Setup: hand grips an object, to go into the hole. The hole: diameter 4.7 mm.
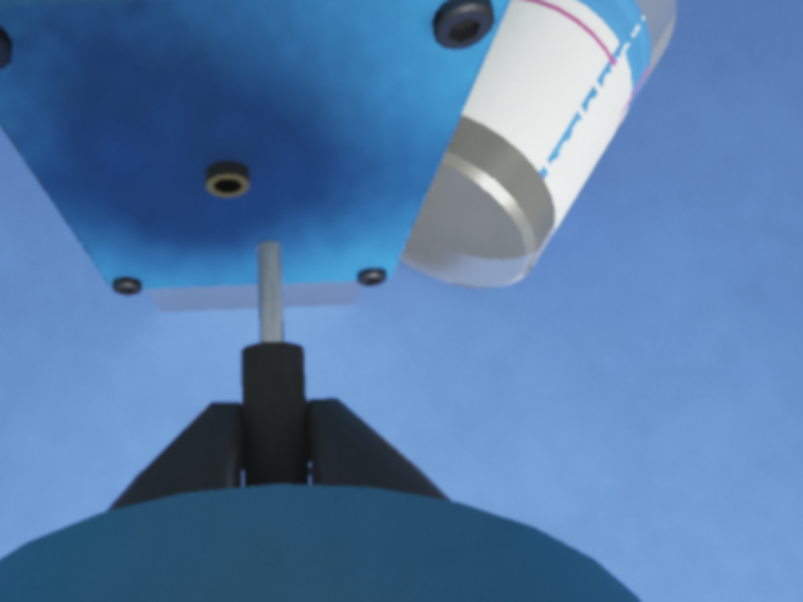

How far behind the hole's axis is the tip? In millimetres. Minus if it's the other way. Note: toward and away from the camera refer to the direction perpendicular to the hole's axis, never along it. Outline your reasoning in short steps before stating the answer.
Tip at x=268, y=243, hole at x=227, y=185
Gap along the axis ≈ 9.8 mm
Pushed straight in, it lands at x=266, y=187
Its miss has a component of 2.7 px away from the viewer
Scale that way ≈ 3.23 px/mm
Offset = 2.7 / 3.23 = 0.8 mm
=> 0.8
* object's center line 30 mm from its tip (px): x=275, y=426
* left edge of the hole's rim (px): x=213, y=186
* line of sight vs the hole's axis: 60 degrees
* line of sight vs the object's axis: 65 degrees
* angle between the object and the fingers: 43 degrees
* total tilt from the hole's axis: 0 degrees
